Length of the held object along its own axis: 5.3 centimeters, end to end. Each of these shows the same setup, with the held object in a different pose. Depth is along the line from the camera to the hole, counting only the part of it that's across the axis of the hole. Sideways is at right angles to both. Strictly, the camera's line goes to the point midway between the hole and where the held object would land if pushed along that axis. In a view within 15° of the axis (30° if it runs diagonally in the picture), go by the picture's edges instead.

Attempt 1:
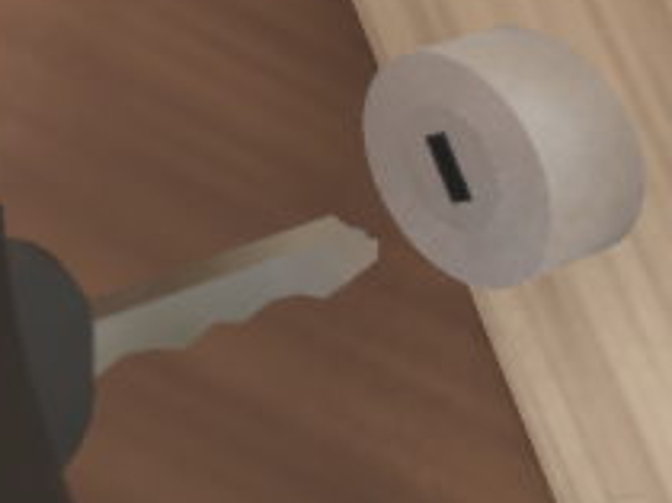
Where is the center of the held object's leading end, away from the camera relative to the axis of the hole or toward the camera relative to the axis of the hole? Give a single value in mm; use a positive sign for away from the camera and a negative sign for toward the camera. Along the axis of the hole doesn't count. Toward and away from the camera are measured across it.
+3.6
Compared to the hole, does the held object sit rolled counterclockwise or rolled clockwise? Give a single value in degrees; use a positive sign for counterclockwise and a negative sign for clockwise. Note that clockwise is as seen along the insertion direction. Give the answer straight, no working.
-36
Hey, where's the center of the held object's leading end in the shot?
(366, 242)
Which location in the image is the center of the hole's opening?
(448, 167)

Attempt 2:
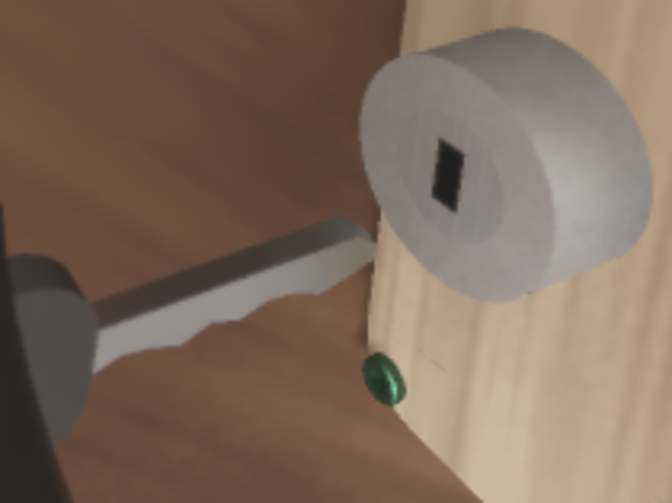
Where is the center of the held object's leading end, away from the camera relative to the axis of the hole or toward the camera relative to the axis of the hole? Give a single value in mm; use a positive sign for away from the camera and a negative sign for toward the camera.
+6.7
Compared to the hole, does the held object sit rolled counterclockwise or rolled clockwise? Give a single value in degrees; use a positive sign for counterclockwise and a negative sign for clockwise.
-9
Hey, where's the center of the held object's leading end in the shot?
(366, 241)
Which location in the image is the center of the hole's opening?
(448, 175)

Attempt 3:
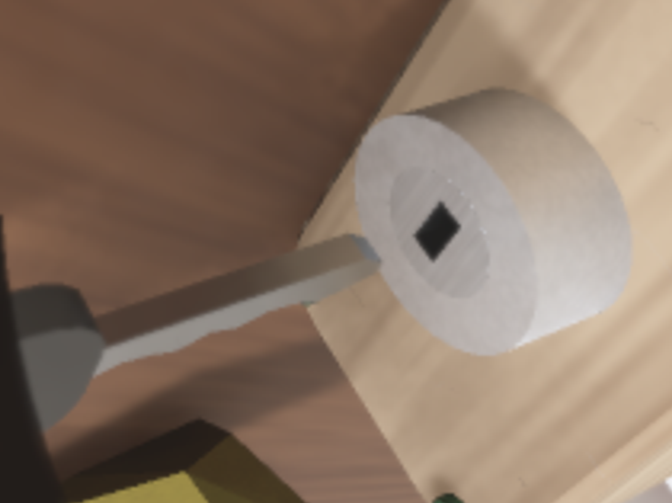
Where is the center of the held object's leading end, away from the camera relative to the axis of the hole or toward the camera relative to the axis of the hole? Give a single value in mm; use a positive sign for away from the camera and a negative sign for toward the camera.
0.0
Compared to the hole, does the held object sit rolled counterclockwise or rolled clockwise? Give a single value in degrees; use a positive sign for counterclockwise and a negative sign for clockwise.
0
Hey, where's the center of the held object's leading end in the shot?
(370, 254)
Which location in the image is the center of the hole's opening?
(437, 231)

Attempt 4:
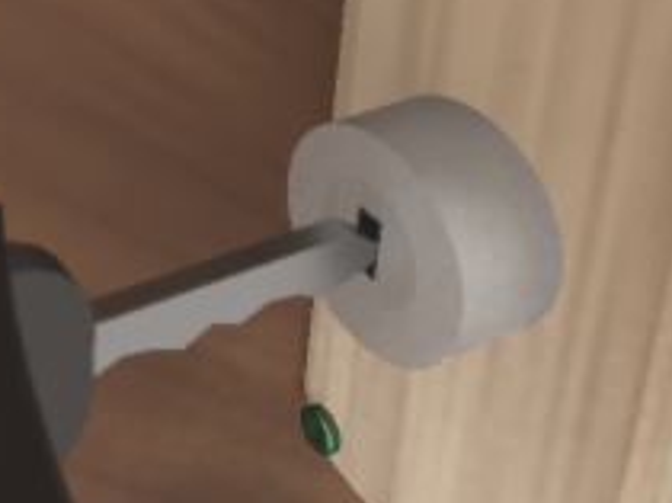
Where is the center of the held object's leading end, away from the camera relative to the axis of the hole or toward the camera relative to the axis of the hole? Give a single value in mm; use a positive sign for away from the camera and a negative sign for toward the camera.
0.0
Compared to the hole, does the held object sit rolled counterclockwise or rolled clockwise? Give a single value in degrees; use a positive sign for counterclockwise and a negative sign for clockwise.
0
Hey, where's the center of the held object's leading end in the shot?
(365, 243)
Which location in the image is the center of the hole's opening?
(367, 243)

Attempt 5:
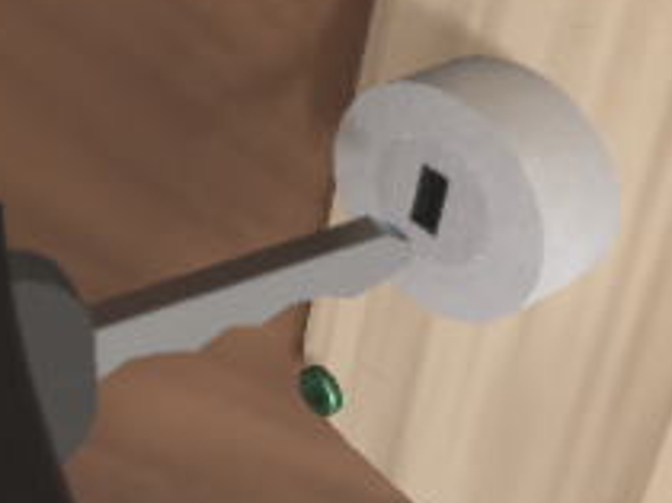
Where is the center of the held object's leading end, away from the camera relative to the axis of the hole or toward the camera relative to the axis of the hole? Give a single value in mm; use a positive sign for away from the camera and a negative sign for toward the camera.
-1.9
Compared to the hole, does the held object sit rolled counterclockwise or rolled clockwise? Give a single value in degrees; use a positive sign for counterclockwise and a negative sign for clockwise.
0
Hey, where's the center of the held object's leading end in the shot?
(404, 242)
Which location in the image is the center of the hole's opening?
(429, 200)

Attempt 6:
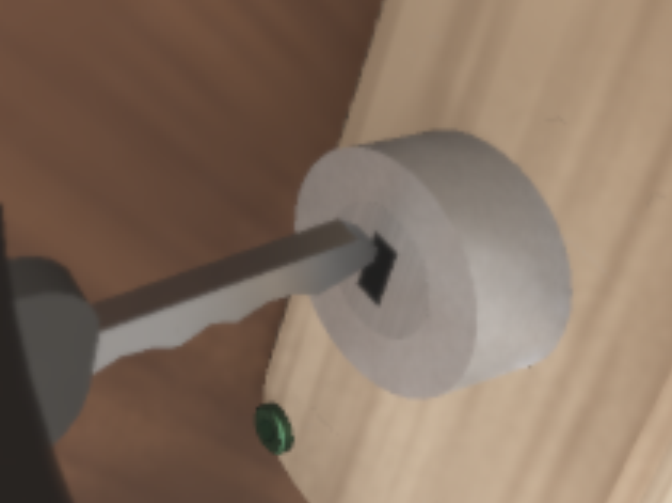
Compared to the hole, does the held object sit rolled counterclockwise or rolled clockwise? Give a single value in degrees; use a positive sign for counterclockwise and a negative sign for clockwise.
-4
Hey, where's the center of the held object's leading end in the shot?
(365, 243)
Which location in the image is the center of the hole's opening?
(377, 269)
